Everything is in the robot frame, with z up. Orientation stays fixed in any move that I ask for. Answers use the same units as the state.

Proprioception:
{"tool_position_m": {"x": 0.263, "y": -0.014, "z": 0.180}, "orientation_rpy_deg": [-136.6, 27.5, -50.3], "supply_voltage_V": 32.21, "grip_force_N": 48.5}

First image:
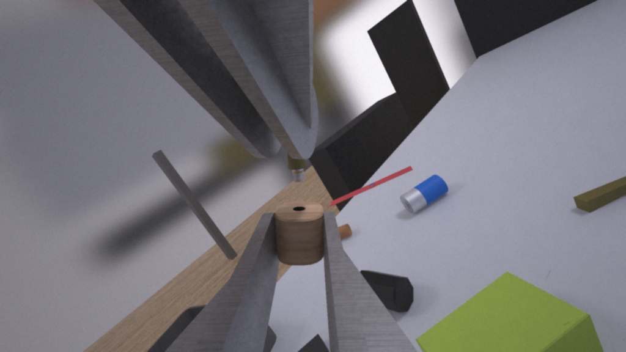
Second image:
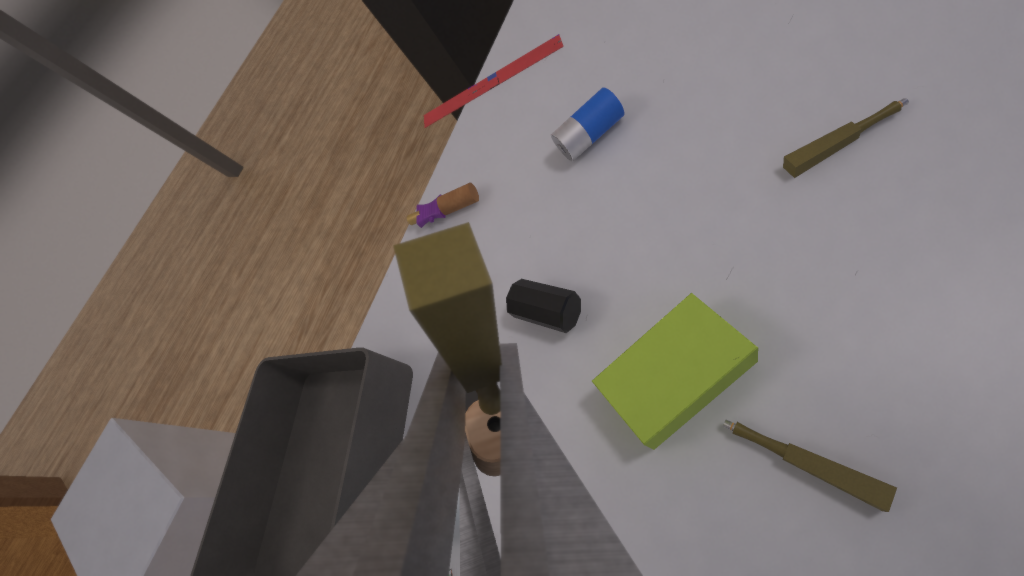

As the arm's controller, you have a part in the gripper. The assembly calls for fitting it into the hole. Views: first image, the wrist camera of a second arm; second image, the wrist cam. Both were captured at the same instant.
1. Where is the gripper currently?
{"x": 0.263, "y": -0.014, "z": 0.180}
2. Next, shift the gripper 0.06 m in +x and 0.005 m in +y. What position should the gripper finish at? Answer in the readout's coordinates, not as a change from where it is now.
{"x": 0.323, "y": -0.009, "z": 0.180}
